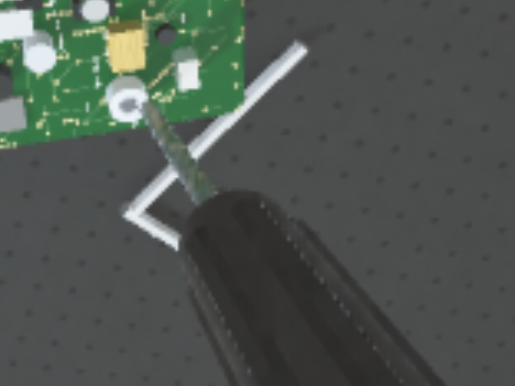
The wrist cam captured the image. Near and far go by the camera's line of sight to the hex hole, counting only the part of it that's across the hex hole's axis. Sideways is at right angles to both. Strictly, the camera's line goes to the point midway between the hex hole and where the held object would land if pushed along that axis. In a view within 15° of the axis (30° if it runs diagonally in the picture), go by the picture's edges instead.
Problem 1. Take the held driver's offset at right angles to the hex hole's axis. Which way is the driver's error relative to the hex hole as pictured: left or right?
Right

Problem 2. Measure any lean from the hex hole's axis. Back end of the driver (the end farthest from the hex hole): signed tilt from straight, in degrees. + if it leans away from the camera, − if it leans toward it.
-17.3°

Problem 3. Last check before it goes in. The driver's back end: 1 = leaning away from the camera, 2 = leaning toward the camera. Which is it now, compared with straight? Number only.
2

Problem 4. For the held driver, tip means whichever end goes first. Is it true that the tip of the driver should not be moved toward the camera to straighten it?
No
